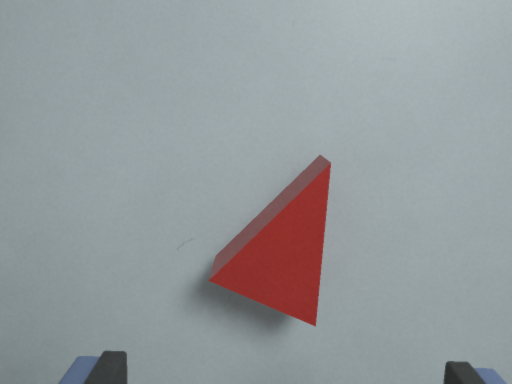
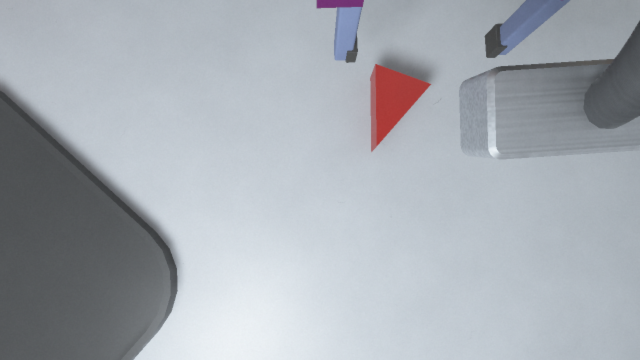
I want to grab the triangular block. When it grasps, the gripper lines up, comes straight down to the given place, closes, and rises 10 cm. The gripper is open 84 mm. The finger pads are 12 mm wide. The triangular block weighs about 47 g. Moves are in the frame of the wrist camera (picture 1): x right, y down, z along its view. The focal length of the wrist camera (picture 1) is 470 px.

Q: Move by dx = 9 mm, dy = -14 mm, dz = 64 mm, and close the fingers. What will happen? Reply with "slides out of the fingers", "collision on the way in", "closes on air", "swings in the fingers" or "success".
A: closes on air
